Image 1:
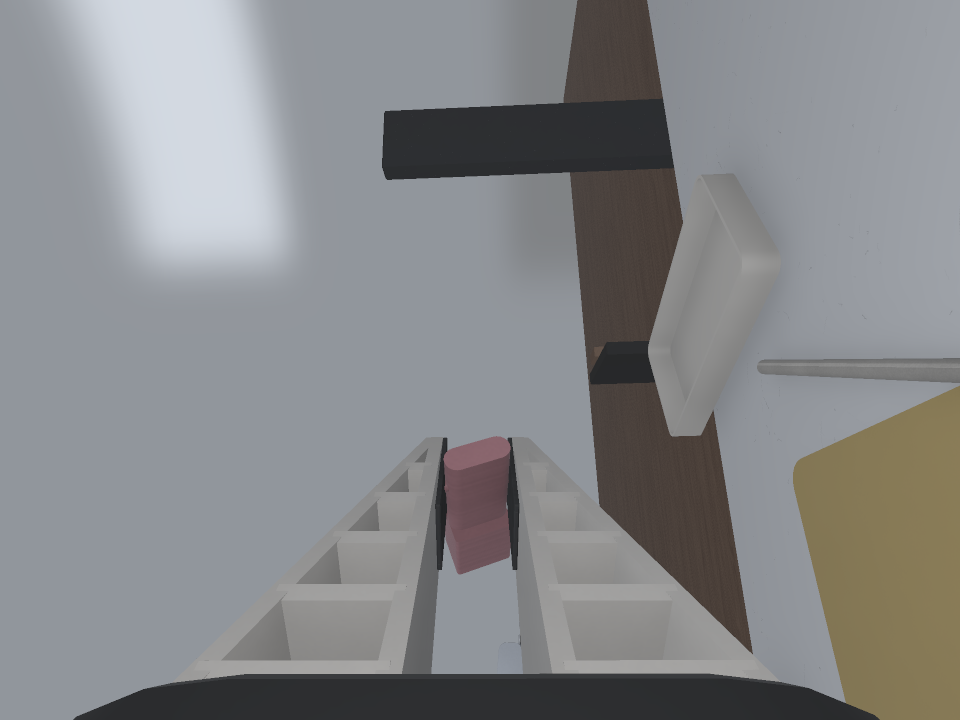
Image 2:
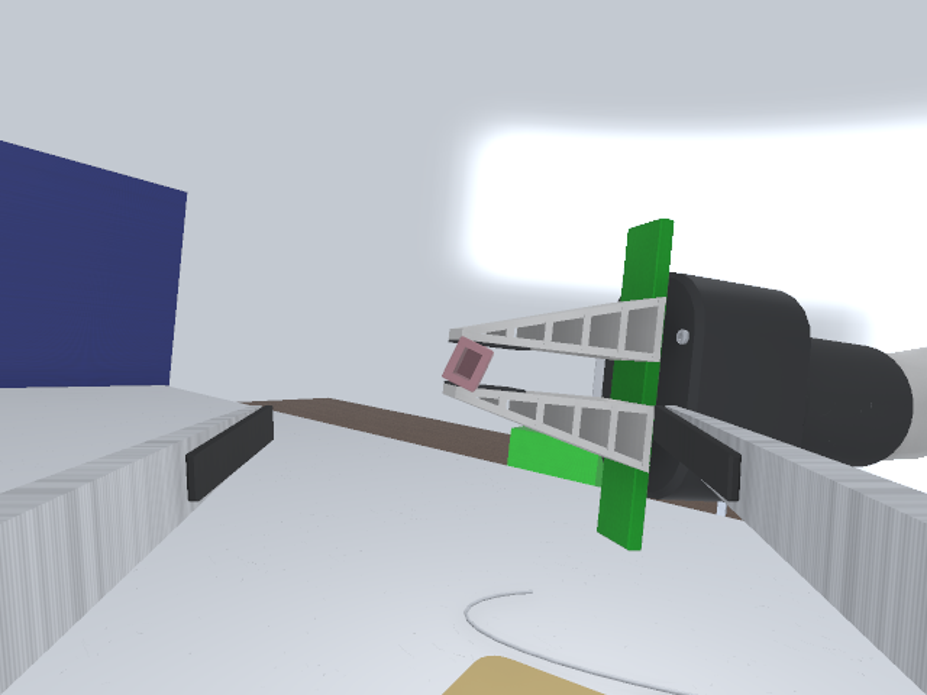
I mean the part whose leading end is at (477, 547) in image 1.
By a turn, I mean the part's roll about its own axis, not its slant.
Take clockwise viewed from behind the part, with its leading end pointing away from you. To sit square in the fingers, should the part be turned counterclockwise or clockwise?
Clockwise
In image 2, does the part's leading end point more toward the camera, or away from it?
Toward
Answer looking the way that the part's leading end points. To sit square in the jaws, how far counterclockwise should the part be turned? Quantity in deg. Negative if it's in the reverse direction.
-20
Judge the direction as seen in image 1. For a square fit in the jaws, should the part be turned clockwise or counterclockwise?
Clockwise
